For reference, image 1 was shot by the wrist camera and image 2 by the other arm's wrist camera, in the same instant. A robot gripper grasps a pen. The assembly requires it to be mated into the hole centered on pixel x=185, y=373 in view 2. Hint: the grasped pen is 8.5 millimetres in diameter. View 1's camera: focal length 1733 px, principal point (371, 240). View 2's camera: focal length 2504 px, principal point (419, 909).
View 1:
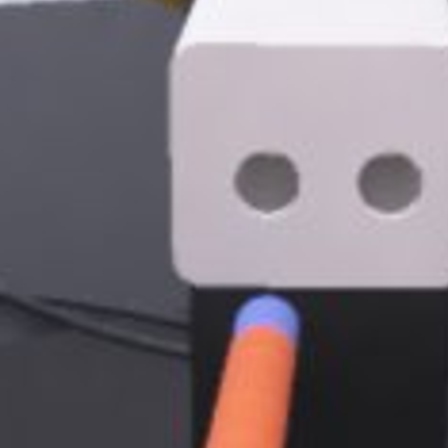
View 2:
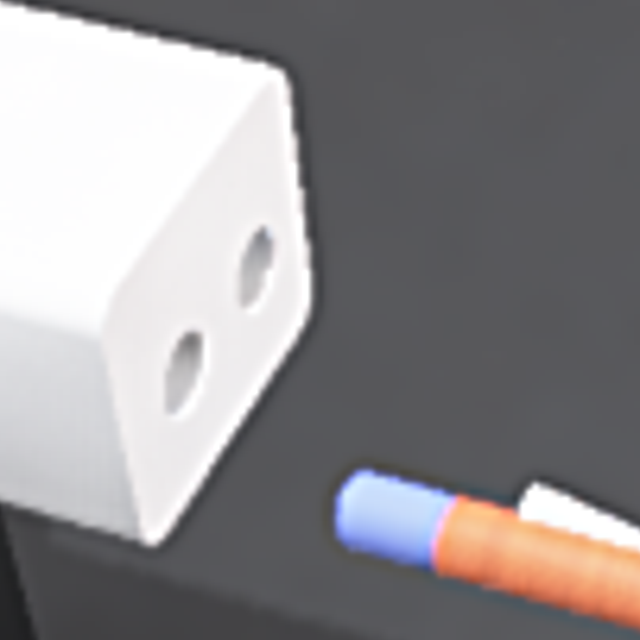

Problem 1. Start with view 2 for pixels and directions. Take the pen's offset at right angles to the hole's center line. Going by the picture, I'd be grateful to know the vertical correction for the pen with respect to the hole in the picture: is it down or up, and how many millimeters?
Up, 9.3 mm

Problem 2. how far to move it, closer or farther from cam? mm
closer, 11.7 mm

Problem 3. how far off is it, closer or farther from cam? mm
farther, 11.7 mm

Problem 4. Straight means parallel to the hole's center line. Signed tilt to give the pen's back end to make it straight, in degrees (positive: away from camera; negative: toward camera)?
+3°
